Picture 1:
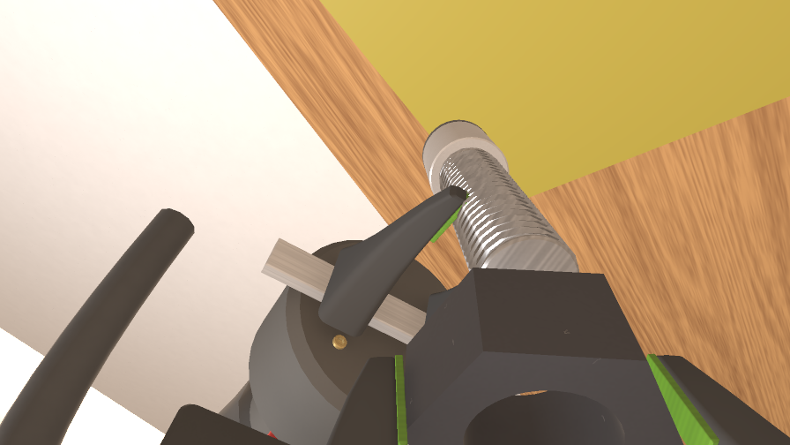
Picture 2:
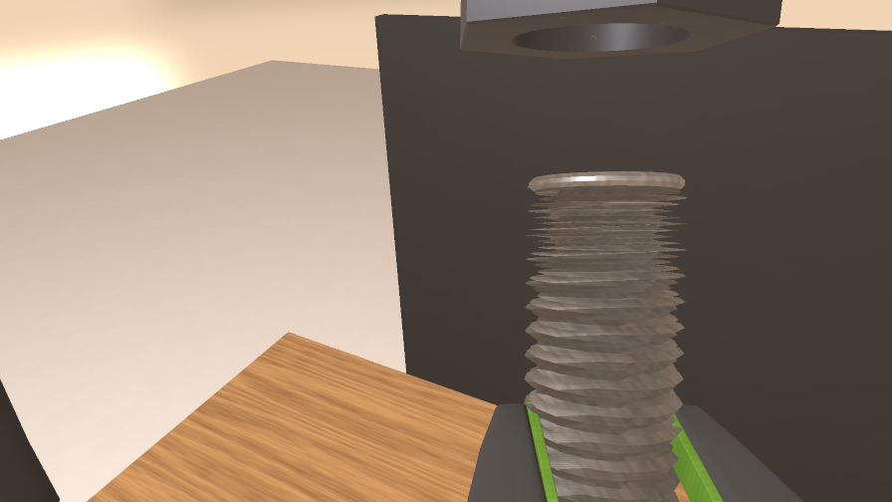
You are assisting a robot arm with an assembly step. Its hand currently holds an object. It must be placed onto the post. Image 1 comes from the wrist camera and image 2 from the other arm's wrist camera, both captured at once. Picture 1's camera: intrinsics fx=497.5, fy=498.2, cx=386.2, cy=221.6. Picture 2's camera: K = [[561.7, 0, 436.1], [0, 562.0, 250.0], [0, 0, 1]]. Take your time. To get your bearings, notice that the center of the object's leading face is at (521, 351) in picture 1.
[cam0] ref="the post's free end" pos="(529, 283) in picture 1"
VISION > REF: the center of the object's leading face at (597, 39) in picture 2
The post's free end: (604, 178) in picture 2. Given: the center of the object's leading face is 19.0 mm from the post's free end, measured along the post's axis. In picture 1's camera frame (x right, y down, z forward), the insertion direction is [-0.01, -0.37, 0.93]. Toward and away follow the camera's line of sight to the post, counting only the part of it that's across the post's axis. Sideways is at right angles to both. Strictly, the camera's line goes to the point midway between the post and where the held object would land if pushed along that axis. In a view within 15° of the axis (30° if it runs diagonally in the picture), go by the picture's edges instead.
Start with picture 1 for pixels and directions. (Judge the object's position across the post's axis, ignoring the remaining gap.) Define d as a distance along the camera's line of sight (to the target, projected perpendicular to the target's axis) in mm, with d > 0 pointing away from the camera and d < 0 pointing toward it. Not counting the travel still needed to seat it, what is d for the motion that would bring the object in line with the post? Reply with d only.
-0.8

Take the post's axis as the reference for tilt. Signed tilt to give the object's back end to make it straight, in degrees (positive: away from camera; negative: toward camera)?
-5°

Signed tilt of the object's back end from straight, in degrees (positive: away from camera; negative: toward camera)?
+5°

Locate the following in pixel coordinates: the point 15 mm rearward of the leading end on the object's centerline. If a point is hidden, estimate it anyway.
(535, 416)

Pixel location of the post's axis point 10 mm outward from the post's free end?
(542, 307)

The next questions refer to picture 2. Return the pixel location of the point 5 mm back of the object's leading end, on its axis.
(600, 2)

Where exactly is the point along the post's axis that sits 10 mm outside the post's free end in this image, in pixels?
(605, 113)

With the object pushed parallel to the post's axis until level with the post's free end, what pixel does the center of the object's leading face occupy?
(595, 174)

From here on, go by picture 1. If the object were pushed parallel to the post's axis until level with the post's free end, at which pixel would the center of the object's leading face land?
(500, 299)

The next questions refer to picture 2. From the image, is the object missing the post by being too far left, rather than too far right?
Yes

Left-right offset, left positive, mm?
1.3 mm
